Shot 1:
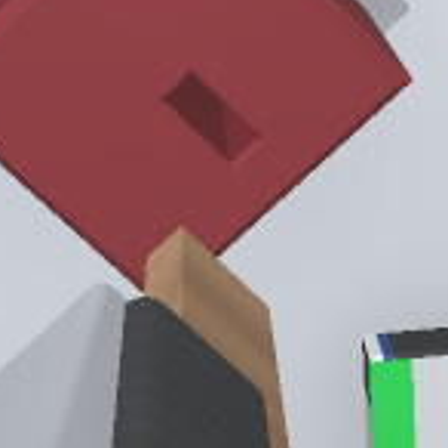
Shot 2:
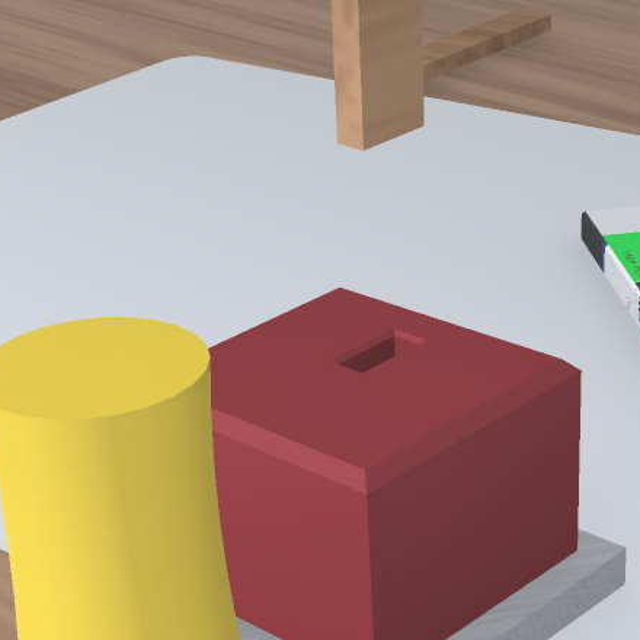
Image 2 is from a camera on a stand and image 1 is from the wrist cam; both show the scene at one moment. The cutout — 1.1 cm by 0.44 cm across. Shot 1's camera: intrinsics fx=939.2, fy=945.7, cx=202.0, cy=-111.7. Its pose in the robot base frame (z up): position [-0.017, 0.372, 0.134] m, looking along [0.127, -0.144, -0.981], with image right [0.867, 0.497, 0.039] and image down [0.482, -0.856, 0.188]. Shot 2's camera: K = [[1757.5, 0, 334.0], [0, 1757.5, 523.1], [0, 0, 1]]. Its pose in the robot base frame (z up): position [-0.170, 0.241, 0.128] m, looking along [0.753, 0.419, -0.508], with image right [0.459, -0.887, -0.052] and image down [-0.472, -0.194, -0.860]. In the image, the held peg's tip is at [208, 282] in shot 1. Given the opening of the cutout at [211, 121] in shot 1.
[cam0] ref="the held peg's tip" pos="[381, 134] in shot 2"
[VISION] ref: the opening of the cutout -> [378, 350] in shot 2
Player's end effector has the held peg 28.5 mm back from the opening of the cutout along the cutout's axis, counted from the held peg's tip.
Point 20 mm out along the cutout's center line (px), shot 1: [221, 214]
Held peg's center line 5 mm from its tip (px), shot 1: [210, 320]
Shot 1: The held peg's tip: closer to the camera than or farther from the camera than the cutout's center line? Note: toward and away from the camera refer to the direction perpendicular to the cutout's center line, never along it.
Farther
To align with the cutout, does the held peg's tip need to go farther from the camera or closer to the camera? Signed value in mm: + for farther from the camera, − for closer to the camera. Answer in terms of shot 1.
-1.2
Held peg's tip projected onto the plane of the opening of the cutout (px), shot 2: [389, 355]
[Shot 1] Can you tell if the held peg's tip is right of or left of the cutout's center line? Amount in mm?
Left, 1.8 mm
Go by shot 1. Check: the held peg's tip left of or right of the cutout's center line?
Left
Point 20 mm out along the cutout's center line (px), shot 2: [371, 199]
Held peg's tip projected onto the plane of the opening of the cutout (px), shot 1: [197, 132]
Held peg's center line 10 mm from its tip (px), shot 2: [378, 50]
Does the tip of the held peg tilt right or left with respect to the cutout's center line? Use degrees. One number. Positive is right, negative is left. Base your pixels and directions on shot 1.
1
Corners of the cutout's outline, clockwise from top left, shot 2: [335, 360], [394, 331], [420, 340], [361, 370]
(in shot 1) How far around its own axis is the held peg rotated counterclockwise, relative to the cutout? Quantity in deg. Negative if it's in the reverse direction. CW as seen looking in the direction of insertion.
0
